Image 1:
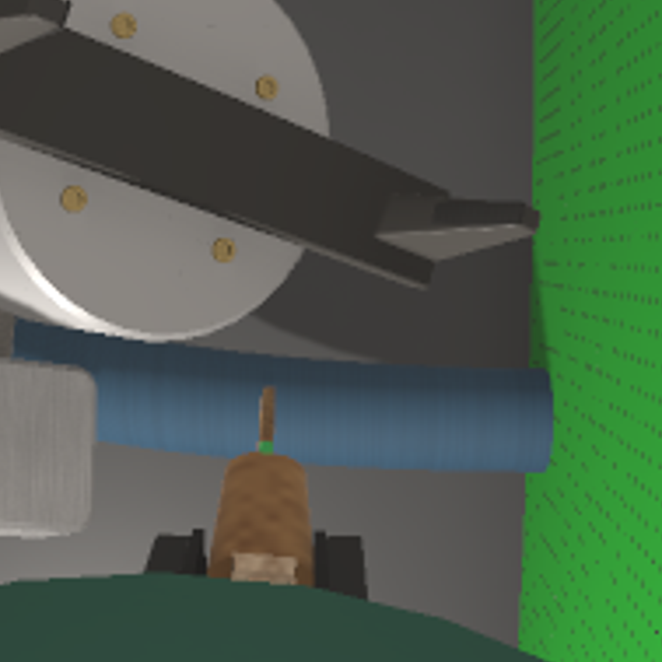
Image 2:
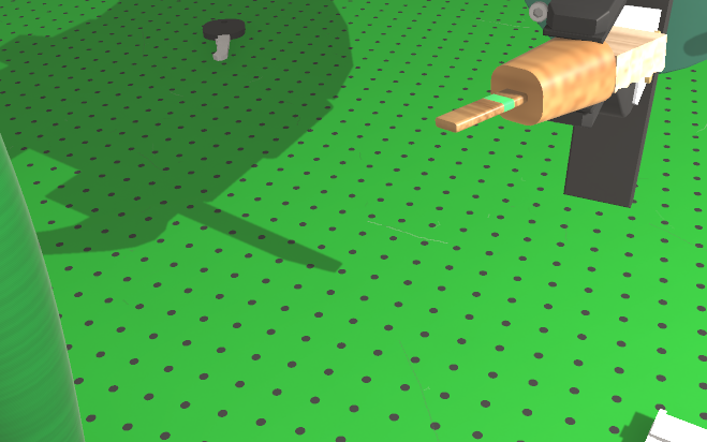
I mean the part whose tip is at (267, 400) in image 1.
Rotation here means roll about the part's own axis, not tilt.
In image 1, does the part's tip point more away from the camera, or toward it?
Away
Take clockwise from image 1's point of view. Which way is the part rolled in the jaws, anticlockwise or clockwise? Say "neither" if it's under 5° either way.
Clockwise
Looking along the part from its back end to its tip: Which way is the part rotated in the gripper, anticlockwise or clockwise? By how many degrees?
Clockwise, 7°
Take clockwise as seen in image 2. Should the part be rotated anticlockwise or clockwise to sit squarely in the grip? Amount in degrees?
Clockwise, 7°
